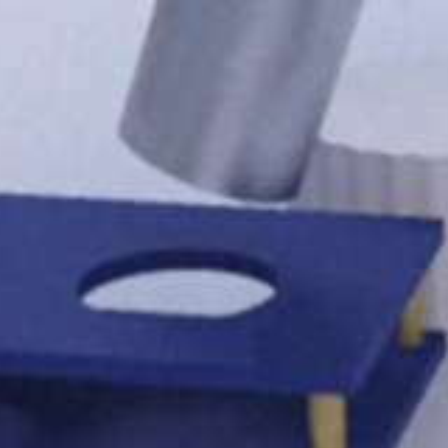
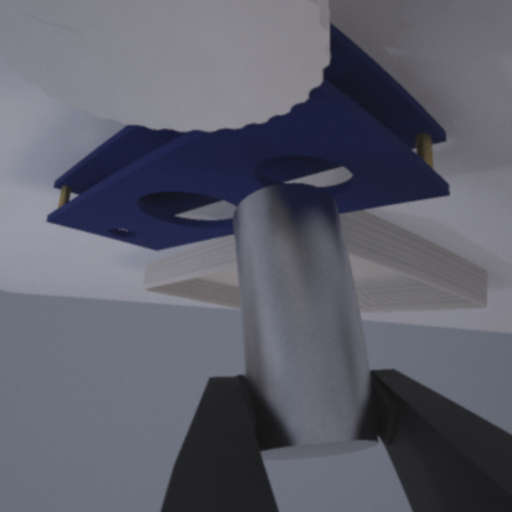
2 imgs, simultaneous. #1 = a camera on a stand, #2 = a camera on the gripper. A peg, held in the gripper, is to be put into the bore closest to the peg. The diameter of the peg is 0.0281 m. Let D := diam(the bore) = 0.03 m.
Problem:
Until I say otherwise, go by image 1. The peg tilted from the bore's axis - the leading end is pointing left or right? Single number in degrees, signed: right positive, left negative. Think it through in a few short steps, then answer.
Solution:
Leading end at (209, 158)
20 mm back along its center line: (250, 29)
If it were straight, that would be at (200, 20)
The difference has a component of 49.7 px right
At about 7.0 px/mm, that's 49.7 / 7.0 = 7.1 mm
Its tail end leans asin(7.1 / 20) = 21° that way, so its leading end points left
=> -21
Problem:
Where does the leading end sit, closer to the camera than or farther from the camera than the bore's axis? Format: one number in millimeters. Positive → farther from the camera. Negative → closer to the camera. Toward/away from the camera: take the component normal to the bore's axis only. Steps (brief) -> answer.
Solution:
Image 1: leading end at (209, 158), bore at (178, 283)
Image 2: leading end at (285, 216), bore at (303, 178)
Let g be the gap along the axis, d the offset away from image 1's camera, and s the offset to the right in image 1
s ≈ 5.8 mm
In image 1 it looks 17.5 mm out along the axis: 0.94 g + 0.34 d = 17.5
In image 2 it looks -4.1 mm across the axis (right is positive): -0.86 d + 0.51 s = -4.1
Solving: g = 15.6 mm, d = 8.2 mm
=> 8.2
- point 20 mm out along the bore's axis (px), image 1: (168, 148)
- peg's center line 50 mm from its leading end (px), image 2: (310, 404)
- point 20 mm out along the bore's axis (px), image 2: (299, 243)
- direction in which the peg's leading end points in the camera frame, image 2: [0.00, -0.91, 0.40]
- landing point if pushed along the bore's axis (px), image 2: (289, 163)
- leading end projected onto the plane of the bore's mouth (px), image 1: (215, 262)
